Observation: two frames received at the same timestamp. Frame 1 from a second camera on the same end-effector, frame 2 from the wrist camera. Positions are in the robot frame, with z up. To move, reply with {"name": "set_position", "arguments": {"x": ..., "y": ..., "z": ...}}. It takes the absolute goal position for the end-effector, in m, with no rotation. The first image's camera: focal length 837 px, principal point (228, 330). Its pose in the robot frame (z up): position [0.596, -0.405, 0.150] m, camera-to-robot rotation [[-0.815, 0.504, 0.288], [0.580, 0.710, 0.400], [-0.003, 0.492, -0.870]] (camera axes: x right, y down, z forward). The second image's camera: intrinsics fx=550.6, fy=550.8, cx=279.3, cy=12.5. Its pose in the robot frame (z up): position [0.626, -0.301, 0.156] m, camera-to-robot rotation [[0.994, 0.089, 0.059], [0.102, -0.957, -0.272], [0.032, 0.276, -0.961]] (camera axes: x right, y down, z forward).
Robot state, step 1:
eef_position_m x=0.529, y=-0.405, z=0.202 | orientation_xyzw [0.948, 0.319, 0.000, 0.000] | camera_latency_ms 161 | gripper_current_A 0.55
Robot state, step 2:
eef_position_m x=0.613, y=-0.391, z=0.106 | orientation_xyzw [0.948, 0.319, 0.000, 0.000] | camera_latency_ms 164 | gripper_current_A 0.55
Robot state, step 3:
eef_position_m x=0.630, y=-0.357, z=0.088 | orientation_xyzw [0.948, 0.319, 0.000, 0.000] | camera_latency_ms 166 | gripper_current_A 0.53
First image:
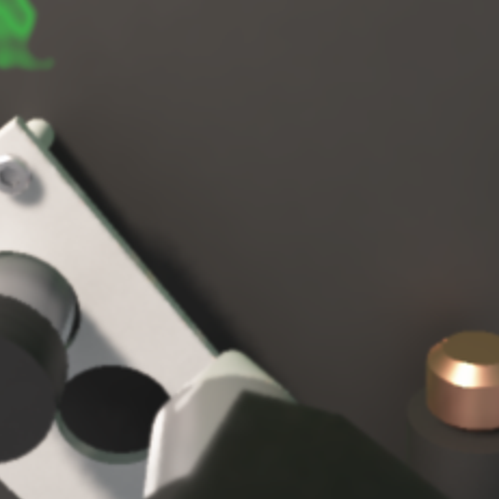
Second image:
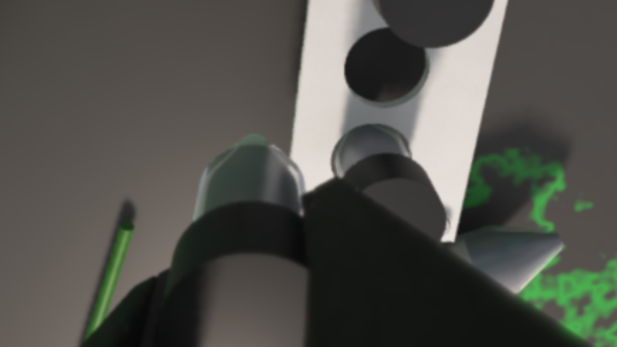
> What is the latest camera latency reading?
166 ms

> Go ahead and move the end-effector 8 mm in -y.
{"name": "set_position", "arguments": {"x": 0.630, "y": -0.365, "z": 0.088}}
